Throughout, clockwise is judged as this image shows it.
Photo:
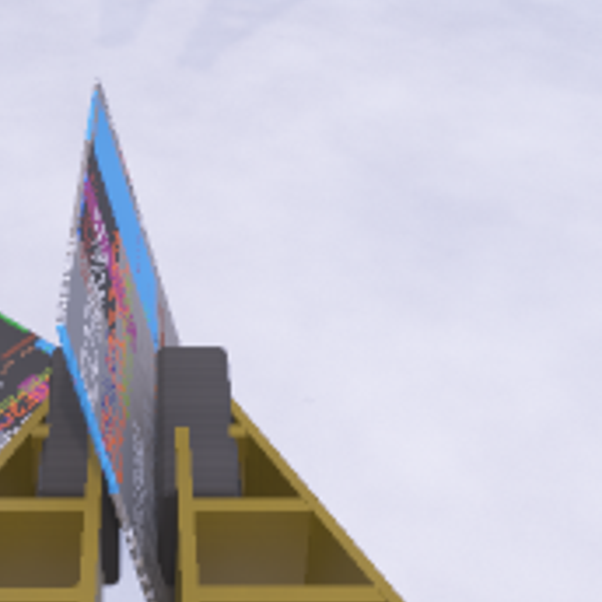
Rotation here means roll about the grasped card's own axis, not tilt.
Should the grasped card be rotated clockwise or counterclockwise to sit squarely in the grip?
Clockwise
